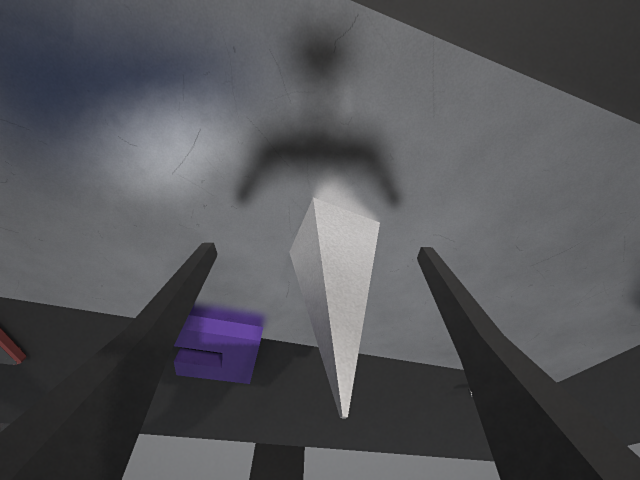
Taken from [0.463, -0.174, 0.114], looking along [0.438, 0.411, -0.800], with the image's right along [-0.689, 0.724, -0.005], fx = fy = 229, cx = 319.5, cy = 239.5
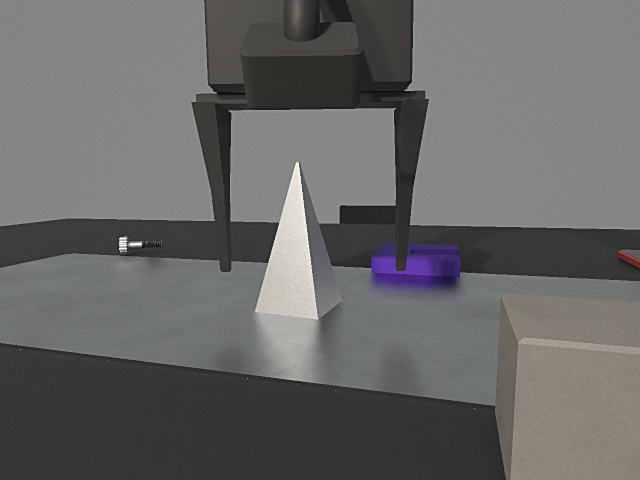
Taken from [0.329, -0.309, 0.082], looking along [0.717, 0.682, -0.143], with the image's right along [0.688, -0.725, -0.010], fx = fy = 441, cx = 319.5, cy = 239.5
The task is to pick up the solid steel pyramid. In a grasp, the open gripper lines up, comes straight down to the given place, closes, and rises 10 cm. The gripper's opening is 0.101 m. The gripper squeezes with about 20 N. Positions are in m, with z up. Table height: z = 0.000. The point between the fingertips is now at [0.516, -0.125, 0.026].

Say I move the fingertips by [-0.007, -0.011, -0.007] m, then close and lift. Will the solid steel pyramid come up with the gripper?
No.

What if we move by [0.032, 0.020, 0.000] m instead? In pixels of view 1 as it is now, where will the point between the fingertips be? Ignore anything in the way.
[305, 298]
